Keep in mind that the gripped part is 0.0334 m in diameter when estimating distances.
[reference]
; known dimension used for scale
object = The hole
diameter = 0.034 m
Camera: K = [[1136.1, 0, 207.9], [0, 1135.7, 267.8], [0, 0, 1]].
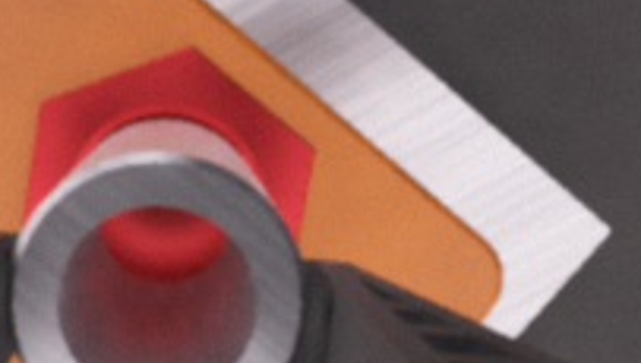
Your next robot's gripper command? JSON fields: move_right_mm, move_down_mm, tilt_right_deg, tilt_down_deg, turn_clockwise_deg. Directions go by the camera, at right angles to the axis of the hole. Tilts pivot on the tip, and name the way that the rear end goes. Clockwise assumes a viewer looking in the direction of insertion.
{"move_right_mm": -0.1, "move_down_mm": -0.1, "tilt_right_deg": 0, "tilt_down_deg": 0, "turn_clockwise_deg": 0}
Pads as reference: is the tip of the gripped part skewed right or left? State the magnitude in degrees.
0°
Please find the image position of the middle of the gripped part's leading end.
x=164, y=220
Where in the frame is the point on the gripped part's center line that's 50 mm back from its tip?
x=160, y=274
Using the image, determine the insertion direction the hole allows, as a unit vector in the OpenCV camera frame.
[-0.03, -0.18, 0.98]
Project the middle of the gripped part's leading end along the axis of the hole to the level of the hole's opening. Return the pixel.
x=166, y=205
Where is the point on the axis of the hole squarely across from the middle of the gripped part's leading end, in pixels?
x=164, y=219
